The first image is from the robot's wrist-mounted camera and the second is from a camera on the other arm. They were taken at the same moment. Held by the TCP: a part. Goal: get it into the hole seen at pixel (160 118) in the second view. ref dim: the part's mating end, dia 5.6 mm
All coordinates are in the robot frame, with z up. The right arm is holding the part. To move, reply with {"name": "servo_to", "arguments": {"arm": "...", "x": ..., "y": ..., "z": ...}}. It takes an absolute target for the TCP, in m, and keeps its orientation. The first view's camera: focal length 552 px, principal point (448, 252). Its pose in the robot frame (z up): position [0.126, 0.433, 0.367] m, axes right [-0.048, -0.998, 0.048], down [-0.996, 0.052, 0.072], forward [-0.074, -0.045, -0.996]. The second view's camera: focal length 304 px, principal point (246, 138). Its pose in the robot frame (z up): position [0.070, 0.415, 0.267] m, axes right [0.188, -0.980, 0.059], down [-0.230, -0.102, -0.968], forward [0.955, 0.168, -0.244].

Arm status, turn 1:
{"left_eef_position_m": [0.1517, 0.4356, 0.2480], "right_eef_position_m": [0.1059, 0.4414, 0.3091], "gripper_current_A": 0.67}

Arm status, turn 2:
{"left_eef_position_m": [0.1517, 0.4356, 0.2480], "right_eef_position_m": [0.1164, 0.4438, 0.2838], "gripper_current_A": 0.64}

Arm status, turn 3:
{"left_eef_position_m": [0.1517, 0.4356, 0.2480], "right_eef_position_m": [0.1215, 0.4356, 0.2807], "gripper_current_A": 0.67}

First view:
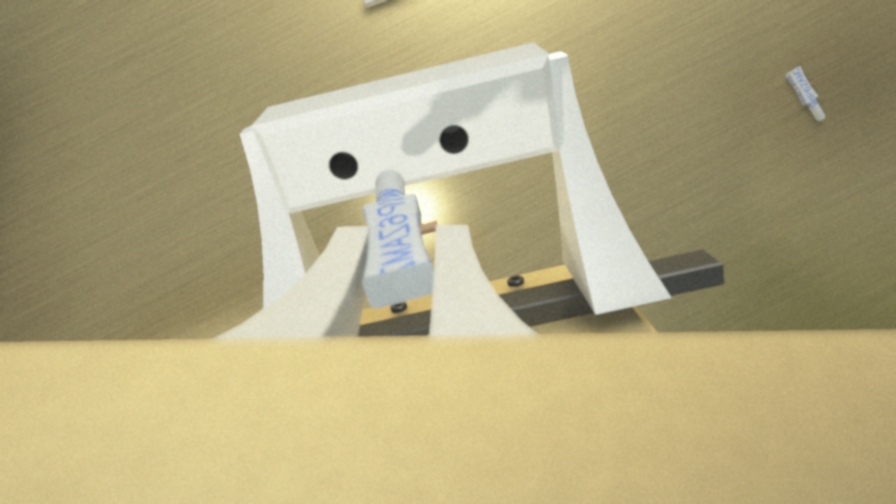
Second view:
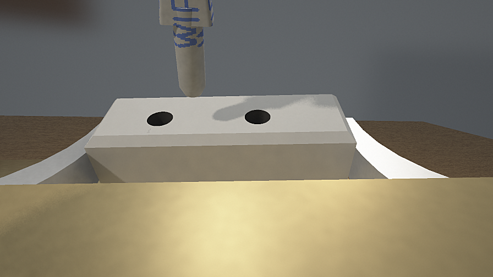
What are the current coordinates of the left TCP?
[0.1517, 0.4356, 0.2480]

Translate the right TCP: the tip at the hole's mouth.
{"name": "servo_to", "arguments": {"arm": "right", "x": 0.1252, "y": 0.4451, "z": 0.2736}}

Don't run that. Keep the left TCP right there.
{"name": "servo_to", "arguments": {"arm": "left", "x": 0.1517, "y": 0.4356, "z": 0.2480}}
